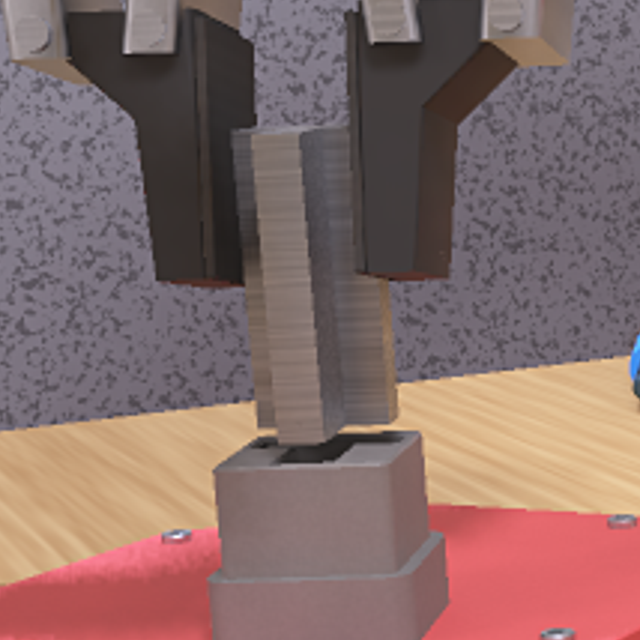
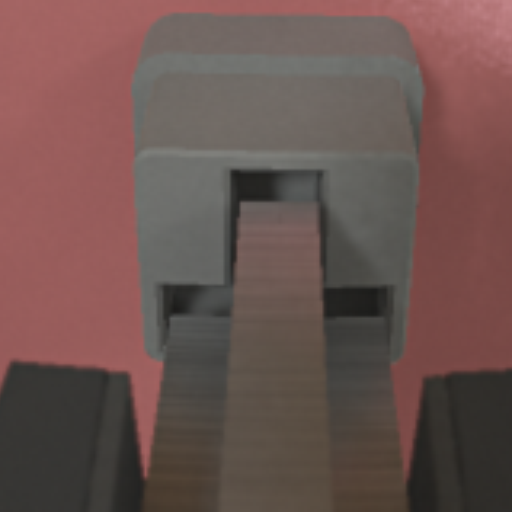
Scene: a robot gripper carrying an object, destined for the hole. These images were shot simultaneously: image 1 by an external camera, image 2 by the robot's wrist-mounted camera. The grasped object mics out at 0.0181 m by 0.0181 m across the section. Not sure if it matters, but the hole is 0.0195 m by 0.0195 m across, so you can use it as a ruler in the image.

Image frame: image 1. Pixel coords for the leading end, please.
x=318, y=431
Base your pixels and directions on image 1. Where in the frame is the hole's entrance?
x=320, y=448
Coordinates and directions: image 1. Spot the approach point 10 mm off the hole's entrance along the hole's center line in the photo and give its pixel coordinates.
x=314, y=374
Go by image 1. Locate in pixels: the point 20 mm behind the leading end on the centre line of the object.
x=305, y=283
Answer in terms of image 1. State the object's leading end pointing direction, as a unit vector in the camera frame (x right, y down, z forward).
[0.04, 0.98, 0.19]
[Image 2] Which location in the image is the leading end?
x=277, y=289
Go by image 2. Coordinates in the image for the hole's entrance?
x=275, y=269
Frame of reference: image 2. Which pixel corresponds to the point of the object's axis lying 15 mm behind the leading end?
x=276, y=409
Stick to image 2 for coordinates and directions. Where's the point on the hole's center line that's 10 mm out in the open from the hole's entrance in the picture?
x=274, y=342
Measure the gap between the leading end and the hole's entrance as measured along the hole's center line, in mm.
2.2
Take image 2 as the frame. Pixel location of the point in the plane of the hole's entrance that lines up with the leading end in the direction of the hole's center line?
x=278, y=274
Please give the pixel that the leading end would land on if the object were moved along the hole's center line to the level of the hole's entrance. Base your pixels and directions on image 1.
x=319, y=447
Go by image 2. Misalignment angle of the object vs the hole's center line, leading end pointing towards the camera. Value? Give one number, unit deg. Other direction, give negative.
0
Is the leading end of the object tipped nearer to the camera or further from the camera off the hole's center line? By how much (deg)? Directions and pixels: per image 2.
0°
